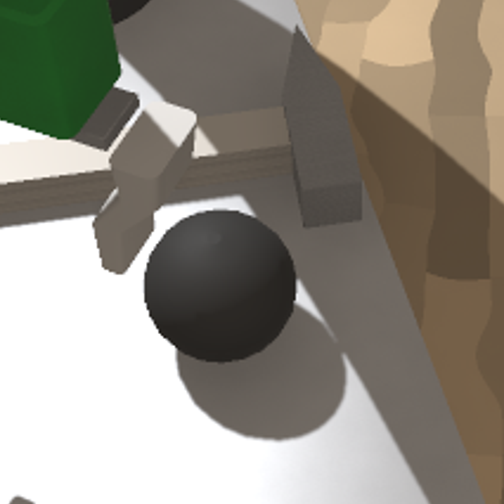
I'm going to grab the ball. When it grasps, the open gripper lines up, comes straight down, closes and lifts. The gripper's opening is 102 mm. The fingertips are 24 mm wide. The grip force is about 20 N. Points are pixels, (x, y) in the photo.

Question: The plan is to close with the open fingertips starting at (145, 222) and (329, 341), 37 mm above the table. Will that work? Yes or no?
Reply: Yes
